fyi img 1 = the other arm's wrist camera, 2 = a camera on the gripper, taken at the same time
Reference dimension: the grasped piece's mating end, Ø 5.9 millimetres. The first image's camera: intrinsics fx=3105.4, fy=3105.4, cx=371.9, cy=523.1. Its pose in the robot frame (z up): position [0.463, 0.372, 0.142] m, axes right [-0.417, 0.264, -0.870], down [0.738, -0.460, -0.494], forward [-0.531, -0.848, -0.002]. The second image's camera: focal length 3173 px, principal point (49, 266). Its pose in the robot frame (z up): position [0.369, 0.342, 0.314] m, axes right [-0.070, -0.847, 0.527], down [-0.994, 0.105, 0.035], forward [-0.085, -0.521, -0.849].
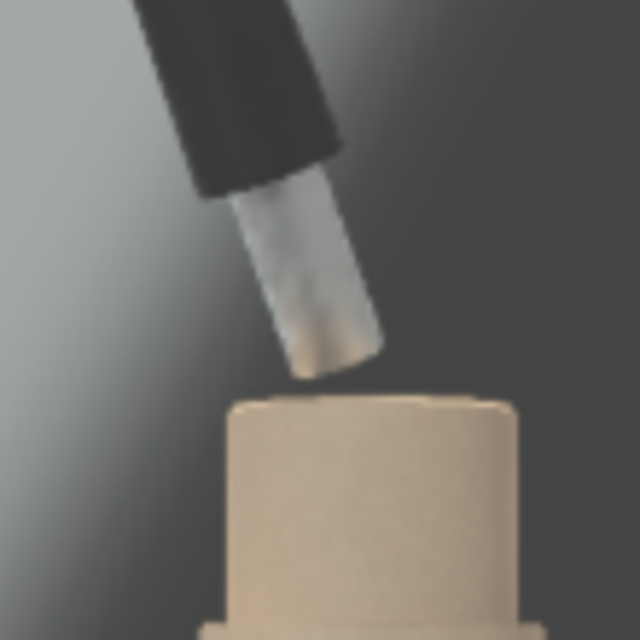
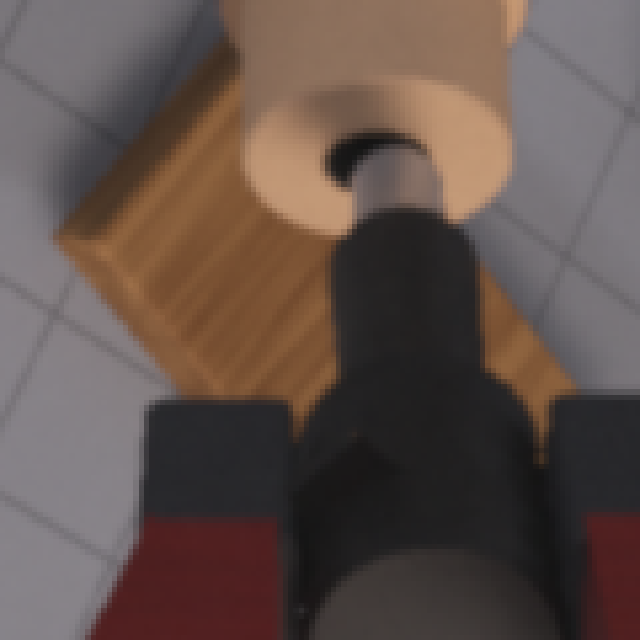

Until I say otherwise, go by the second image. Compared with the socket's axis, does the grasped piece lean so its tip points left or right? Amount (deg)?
1 degree left

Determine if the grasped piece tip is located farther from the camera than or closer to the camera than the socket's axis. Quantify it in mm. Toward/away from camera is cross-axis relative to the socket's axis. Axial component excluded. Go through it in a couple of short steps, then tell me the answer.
The second image: tip at (396, 185), socket at (377, 163)
The first image: tip at (339, 359), socket at (372, 408)
Let g be the gap along the axis, d the offset away from the second image's camera, and s the offset to the right in the second image
s ≈ 1.2 mm
In the second image it looks 1.4 mm out along the axis: 0.8 g + 0.6 d = 1.4
In the first image it looks 3.1 mm out along the axis: 1.0 g - 0.06 d - 0.06 s = 3.1
Solving: g = 3.1 mm, d = -1.8 mm
Answer: 1.8 mm closer

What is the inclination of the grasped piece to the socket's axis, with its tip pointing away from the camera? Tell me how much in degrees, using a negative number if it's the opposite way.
+27

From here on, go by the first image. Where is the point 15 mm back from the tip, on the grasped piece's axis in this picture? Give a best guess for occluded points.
(256, 130)

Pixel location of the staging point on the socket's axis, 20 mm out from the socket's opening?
(372, 87)

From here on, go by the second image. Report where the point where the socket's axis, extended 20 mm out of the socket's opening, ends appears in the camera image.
(383, 417)

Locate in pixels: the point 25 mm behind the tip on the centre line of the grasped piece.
(411, 373)

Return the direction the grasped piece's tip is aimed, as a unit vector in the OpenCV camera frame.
[0.06, -0.47, 0.88]

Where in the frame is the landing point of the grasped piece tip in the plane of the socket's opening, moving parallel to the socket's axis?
(395, 148)

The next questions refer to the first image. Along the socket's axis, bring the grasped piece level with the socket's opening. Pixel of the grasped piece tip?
(339, 408)
